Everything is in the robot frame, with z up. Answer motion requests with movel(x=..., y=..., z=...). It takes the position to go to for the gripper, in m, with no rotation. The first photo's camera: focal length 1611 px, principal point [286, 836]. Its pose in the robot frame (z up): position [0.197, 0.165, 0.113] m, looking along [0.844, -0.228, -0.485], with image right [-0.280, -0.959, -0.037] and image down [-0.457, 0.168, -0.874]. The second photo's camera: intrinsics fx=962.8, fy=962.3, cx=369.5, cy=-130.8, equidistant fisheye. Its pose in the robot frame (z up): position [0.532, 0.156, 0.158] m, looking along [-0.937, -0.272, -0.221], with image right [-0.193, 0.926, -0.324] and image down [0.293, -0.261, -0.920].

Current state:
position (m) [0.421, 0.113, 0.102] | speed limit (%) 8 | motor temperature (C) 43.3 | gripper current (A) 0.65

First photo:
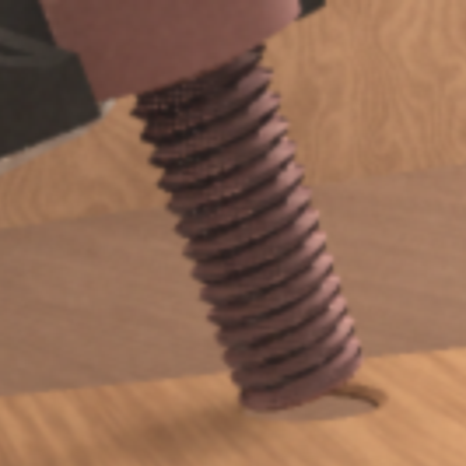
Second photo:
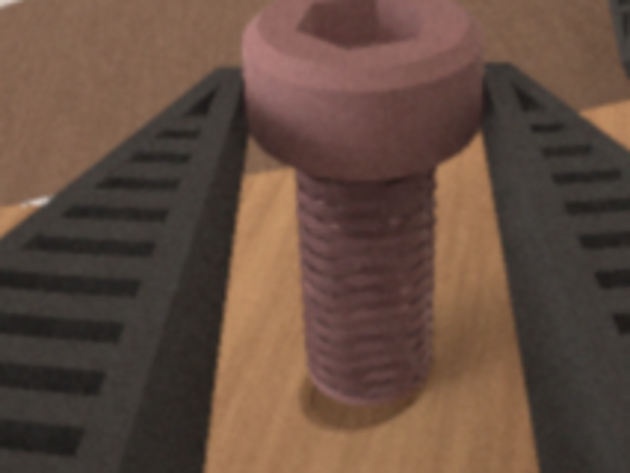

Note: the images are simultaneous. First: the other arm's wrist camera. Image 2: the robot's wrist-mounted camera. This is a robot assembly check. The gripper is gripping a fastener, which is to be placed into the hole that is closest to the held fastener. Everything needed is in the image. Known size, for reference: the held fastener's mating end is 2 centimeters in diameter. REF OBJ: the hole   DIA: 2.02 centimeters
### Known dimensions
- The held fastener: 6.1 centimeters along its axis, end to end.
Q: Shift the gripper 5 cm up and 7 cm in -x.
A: movel(x=0.351, y=0.113, z=0.152)

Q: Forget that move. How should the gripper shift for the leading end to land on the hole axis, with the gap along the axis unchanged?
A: movel(x=0.421, y=0.112, z=0.102)

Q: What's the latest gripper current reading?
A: 0.65 A
